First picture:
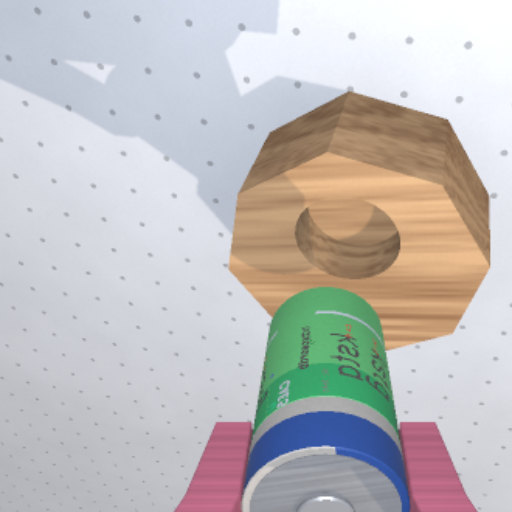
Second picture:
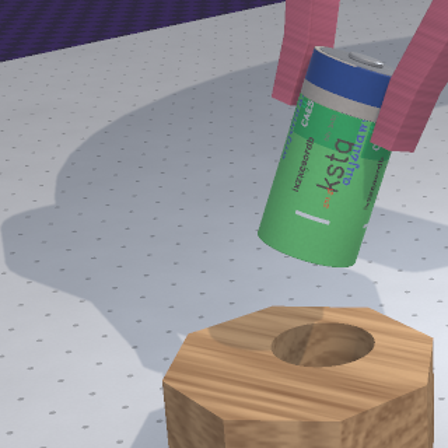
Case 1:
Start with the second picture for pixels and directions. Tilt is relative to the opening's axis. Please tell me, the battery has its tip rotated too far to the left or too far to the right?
Too far to the left.
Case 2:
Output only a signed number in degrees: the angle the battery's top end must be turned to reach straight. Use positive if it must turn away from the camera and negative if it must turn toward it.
-5.6
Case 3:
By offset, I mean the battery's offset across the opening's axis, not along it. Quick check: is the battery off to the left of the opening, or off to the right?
It's off to the left.
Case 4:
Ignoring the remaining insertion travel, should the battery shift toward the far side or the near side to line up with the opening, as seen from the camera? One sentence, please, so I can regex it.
It should shift toward the far side.
